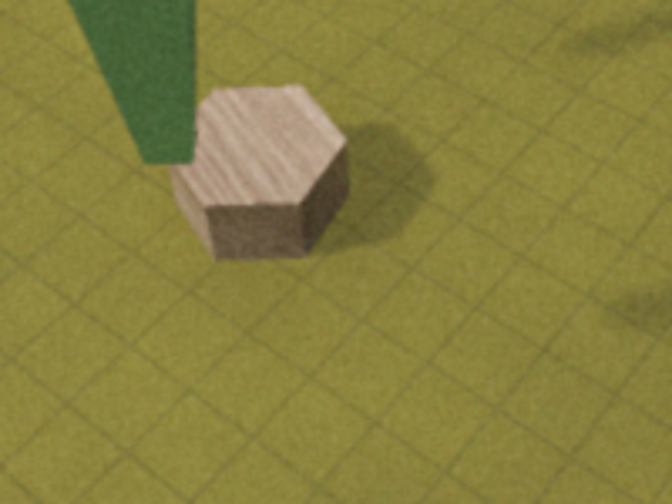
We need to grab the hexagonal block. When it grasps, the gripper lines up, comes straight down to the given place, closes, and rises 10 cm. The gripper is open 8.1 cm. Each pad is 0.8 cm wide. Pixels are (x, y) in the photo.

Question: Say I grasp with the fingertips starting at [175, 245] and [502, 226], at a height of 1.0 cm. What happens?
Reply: A finger catches its edge, and pushes it aside.
